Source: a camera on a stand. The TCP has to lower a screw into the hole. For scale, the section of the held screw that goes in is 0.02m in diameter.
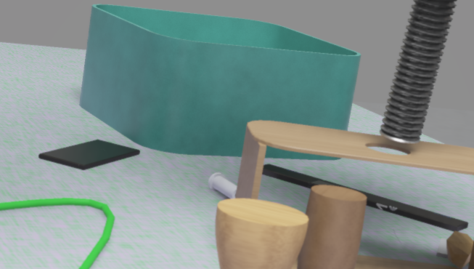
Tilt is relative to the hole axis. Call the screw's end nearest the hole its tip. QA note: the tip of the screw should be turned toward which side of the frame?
Right
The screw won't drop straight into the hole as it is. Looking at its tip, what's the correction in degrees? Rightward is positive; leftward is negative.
+4°
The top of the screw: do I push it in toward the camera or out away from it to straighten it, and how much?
Out away from the camera, 6 degrees
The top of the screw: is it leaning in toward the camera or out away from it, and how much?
In toward the camera, 6 degrees
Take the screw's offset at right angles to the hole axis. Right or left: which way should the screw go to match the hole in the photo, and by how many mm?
Left, 4.1 mm
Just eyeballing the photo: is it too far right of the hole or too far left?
It's too far right.
